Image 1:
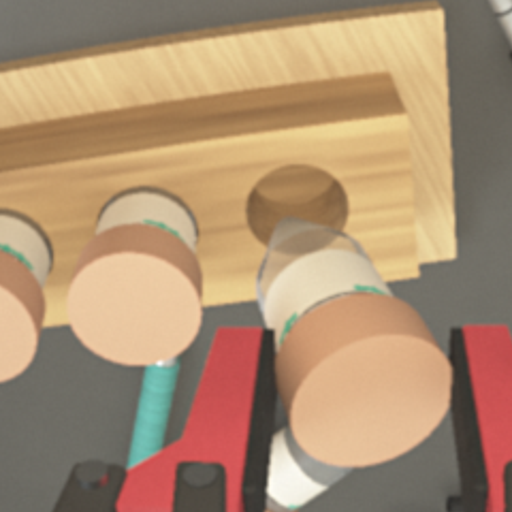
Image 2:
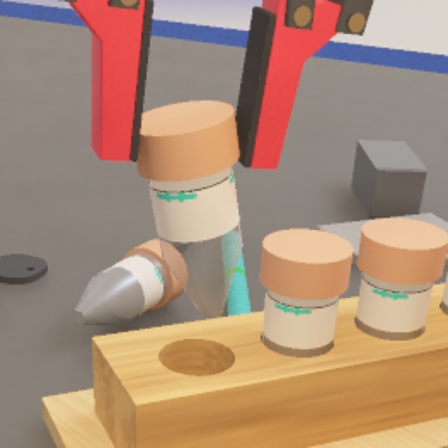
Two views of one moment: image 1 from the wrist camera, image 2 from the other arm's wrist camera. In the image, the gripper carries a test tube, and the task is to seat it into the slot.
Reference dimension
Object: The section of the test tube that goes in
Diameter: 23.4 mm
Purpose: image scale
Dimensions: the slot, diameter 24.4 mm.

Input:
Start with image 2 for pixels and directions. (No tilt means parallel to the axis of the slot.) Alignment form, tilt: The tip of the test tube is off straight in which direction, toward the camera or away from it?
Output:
The tip is off straight by 3° away from the camera.
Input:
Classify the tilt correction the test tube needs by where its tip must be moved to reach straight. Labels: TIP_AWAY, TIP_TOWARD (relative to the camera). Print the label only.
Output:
TIP_TOWARD
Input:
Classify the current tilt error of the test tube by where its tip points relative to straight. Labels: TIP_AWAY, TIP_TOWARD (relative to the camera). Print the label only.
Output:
TIP_AWAY
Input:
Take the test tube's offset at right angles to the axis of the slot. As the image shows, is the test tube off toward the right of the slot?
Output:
Yes
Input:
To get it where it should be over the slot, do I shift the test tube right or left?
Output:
left
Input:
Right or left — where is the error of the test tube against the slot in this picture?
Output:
Right
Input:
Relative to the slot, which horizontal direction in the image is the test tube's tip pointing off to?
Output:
Right
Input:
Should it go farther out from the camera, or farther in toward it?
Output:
Farther out from the camera, 4 mm.
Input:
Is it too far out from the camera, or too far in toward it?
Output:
Too far in toward the camera, 4 mm.
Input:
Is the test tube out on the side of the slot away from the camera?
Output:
No
